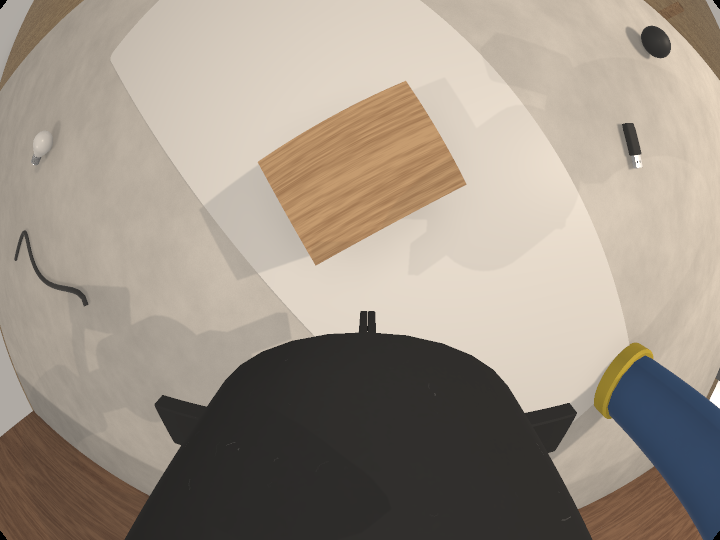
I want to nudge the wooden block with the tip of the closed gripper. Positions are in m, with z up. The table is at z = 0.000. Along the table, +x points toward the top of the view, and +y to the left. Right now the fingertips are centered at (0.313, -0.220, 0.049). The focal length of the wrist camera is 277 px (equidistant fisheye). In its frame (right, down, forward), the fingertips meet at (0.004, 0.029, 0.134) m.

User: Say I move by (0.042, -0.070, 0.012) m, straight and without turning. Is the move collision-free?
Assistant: Yes

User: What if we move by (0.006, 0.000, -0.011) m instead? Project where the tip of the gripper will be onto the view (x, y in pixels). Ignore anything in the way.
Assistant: (367, 308)

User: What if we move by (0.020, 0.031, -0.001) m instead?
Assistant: (303, 287)

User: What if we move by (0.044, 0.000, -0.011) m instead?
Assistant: (368, 237)

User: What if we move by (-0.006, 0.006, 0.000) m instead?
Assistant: (356, 339)

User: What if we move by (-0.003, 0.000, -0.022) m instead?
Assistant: (367, 318)

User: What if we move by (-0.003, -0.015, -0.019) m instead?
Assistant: (394, 319)

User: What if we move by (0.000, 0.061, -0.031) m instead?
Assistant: (270, 304)
